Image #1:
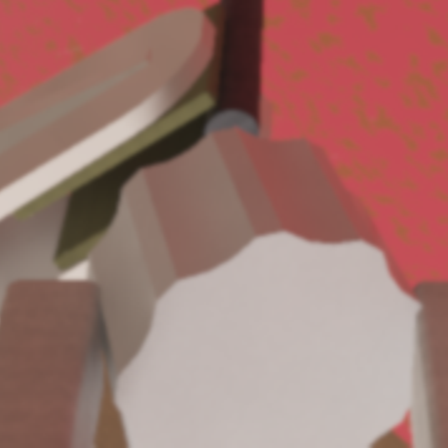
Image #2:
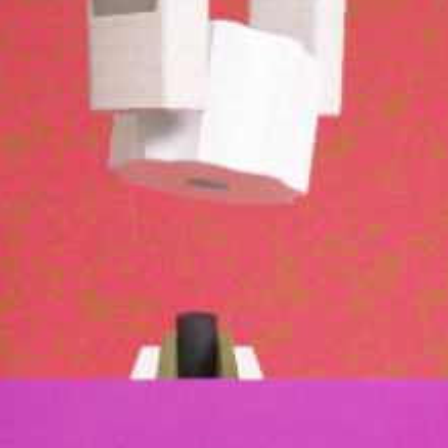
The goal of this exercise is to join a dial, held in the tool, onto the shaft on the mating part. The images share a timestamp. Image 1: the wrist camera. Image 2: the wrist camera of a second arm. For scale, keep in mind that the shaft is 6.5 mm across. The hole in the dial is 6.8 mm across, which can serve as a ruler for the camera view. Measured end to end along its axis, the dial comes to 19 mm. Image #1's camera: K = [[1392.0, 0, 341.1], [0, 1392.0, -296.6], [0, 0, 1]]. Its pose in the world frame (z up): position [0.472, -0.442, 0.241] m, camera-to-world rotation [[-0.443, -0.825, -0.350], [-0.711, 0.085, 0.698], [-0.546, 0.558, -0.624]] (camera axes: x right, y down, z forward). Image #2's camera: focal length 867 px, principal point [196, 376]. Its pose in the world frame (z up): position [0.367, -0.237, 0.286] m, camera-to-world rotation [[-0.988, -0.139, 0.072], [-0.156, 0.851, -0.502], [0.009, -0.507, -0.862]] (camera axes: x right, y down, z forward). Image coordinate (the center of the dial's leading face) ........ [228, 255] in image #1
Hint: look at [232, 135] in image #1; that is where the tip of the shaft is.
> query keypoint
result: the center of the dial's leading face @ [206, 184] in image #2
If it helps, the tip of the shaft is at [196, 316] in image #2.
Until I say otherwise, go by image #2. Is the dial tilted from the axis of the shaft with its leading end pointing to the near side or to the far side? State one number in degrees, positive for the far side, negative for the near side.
-14

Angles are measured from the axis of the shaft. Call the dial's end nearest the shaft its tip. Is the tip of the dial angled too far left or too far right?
Too far left
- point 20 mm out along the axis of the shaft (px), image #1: [224, 240]
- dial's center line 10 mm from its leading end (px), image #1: [252, 315]
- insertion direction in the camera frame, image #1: [-0.04, -0.25, 0.97]
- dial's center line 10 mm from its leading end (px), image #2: [215, 117]
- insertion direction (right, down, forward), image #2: [0.00, 0.96, 0.28]
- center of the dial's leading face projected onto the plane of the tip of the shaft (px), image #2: [206, 316]
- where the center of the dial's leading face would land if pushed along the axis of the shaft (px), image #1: [235, 146]

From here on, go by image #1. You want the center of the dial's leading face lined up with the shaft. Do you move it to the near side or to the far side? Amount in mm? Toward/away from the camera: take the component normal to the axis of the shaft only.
near side, 1.5 mm

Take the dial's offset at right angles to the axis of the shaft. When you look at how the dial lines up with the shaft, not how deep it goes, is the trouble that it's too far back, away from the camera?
Yes

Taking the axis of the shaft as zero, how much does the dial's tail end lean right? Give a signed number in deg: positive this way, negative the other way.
16

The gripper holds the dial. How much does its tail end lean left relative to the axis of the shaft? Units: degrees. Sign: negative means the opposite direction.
-16
